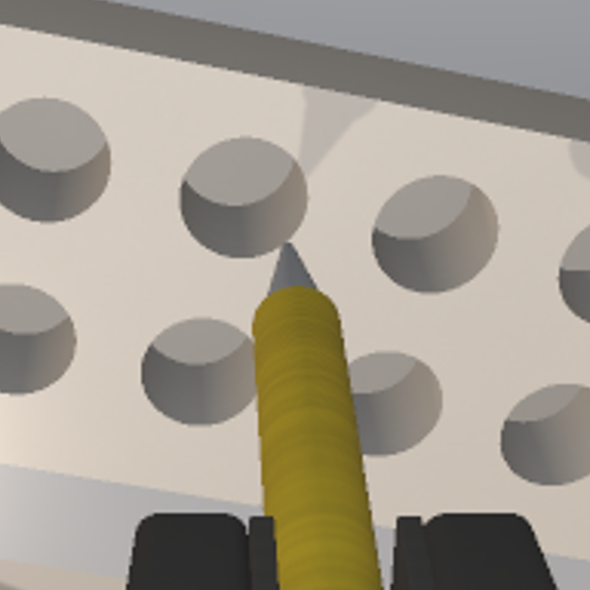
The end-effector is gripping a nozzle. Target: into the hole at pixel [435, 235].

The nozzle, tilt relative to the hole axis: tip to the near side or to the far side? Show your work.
If it were straight, the nozzle would be seen about 24° from end-on
It's seen about 26° from end-on
Its tail end leans 26 - 24 = 2° to the far side, so its tip points to the near side
Answer: Near side
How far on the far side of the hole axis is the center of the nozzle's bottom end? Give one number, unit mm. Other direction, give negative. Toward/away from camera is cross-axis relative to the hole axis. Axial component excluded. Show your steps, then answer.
Tip at (287, 248), hole at (435, 235)
Gap along the axis ≈ 8.8 mm
Pushed straight in, it lands at (281, 218)
Its miss has a component of 63.9 px to the near side
Scale that way ≈ 7.82 px/mm
Offset = 63.9 / 7.82 = 8.2 mm
Answer: -8.2
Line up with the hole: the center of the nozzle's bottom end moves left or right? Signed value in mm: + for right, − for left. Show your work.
Tip at (287, 248), hole at (435, 235)
Gap along the axis ≈ 8.8 mm
Pushed straight in, it lands at (281, 218)
Its miss has a component of 141.6 px left
Scale that way ≈ 8.58 px/mm
Offset = 141.6 / 8.58 = 16.5 mm
Answer: 16.5
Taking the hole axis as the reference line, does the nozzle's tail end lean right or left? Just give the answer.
Left
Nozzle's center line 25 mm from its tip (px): (300, 360)
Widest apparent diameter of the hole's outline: 129 px
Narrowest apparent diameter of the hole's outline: 115 px
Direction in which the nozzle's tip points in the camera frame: [0.00, -0.54, 0.84]
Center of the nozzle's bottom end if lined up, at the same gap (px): (448, 265)
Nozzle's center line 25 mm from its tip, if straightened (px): (308, 349)
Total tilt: 3°
